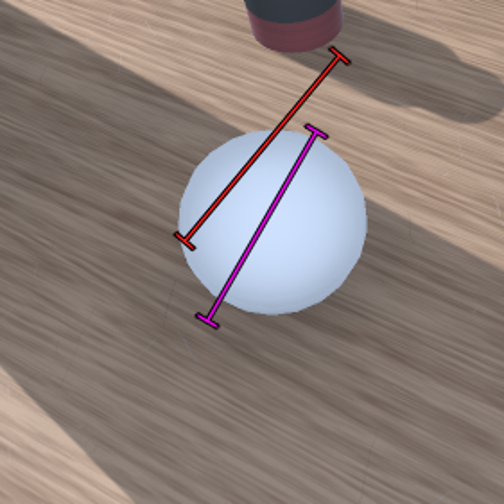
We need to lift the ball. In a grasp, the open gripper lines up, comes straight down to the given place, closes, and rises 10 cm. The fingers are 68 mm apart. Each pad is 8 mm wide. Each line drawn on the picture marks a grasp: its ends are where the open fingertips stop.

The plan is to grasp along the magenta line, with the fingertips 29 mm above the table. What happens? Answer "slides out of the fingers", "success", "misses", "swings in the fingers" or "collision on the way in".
success
